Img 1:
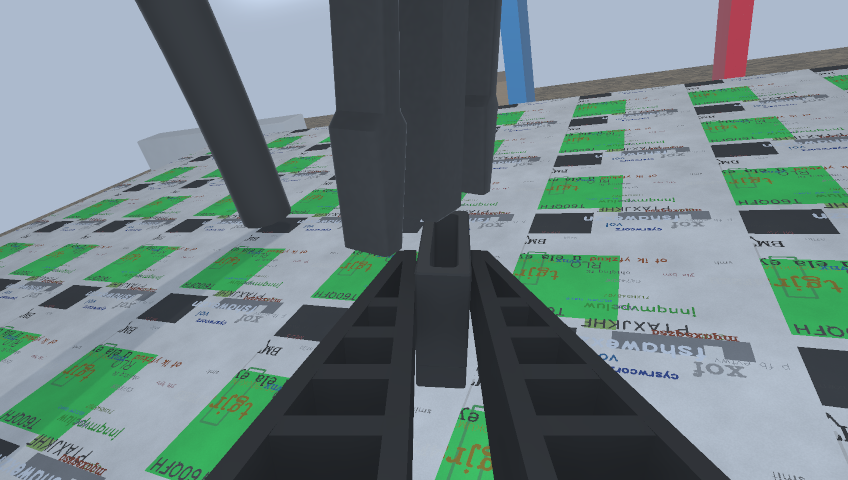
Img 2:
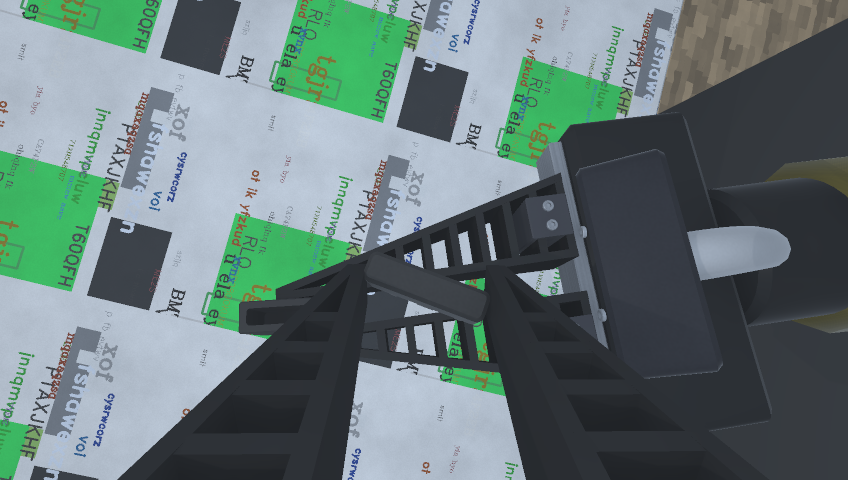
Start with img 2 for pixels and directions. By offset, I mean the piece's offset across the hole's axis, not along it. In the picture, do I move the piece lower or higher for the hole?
Move it lower in the picture.
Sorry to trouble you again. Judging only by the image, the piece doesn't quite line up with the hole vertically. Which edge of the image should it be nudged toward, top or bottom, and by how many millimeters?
Bottom, 3 mm
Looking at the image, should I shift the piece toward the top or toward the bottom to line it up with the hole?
Shift it toward the bottom of the image.
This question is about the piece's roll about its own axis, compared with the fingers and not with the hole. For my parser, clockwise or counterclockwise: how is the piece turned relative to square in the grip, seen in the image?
clockwise
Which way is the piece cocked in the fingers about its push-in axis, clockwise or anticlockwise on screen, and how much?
clockwise, 21°
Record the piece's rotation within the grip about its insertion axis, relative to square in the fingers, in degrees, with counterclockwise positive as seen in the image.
-21°
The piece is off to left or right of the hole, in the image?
Right
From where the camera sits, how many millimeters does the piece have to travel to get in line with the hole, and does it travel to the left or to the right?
53 mm, to the left
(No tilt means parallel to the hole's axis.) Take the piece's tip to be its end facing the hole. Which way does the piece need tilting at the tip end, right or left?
Left
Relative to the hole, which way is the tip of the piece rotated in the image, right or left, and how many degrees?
Right, 5 degrees
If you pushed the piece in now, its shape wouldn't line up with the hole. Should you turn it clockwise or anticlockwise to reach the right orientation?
Turn it anticlockwise.
